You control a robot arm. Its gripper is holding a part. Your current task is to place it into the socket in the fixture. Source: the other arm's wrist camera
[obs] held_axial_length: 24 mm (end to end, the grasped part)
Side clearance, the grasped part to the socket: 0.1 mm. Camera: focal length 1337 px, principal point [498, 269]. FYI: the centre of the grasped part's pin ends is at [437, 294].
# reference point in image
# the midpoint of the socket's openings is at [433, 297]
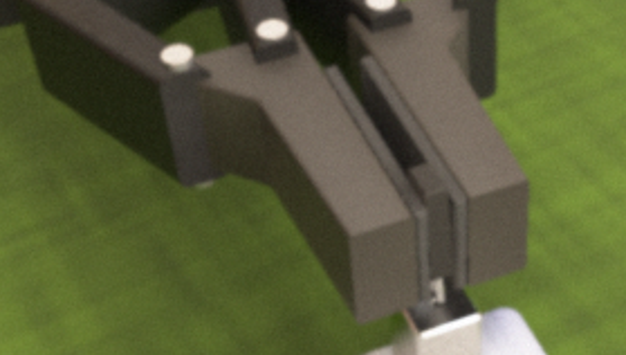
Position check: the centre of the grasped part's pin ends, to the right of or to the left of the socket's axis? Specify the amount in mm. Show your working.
Tip at [437, 294], socket at [433, 297]
Gap along the axis ≈ 1.1 mm
Pushed straight in, it lands at [437, 299]
Its miss has a component of 3.5 px to the right
Scale that way ≈ 6.59 px/mm
Offset = 3.5 / 6.59 = 0.5 mm
Answer: Right, 0.5 mm
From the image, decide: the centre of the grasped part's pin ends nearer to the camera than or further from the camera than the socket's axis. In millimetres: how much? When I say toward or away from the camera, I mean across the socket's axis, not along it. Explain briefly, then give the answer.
Tip at [437, 294], socket at [433, 297]
Gap along the axis ≈ 1.1 mm
Pushed straight in, it lands at [437, 299]
Its miss has a component of 2.4 px nearer to the camera
Scale that way ≈ 4.88 px/mm
Offset = 2.4 / 4.88 = 0.5 mm
Answer: Nearer, 0.5 mm
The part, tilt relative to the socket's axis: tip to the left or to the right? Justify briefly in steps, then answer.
Tip at [437, 294]
20 mm back along its center line: [429, 199]
If it were straight, that would be at [433, 198]
The difference has a component of 4.5 px to the left
At about 7.13 px/mm, that's 4.5 / 7.13 = 0.6 mm
Its tail end leans asin(0.6 / 20) = 2° that way, so its tip points to the right
Answer: Right
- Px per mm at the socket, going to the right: 6.6
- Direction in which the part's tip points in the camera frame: [0.02, 0.68, 0.74]
